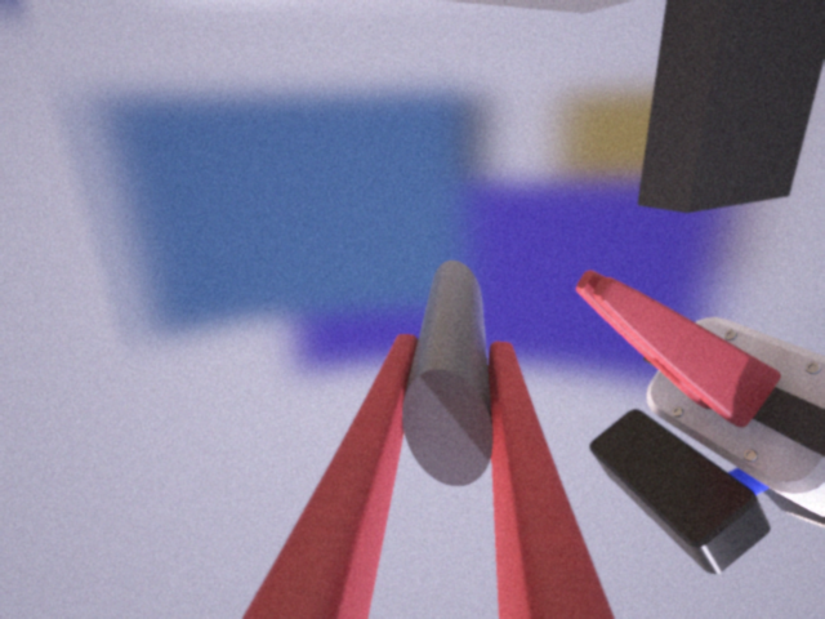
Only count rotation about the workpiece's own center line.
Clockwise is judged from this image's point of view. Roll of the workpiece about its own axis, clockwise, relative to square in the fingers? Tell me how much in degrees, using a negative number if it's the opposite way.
-15.4
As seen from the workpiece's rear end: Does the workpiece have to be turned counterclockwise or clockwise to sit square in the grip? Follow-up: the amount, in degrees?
Clockwise, 15.4°
